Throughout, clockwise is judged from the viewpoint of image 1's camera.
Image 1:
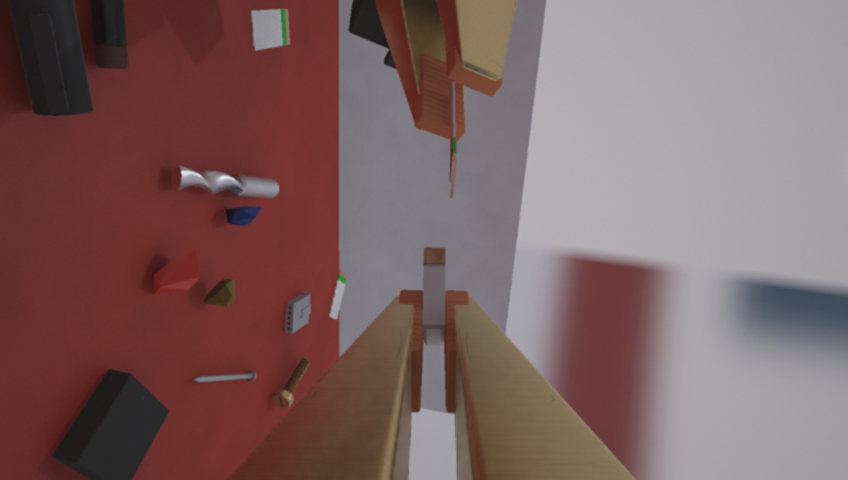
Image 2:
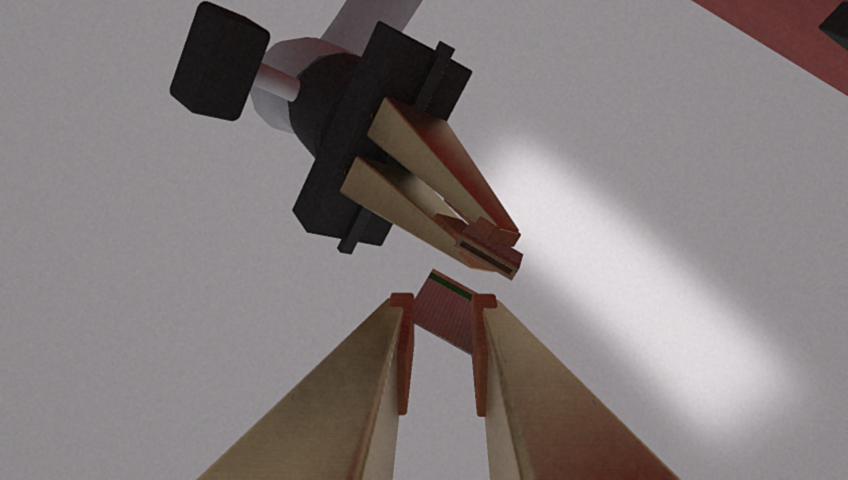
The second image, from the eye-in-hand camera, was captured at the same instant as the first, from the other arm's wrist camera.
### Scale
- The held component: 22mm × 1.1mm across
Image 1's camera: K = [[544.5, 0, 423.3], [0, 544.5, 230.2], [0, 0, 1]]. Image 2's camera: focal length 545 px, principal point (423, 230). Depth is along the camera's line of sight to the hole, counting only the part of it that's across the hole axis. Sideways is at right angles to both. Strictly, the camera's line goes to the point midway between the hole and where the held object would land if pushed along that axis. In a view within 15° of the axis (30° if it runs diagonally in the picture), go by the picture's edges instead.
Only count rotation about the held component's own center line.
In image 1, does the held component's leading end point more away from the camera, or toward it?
Toward
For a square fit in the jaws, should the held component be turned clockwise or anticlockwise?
Clockwise
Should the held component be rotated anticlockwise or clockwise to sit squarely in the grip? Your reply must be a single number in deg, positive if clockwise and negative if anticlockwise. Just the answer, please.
26.9
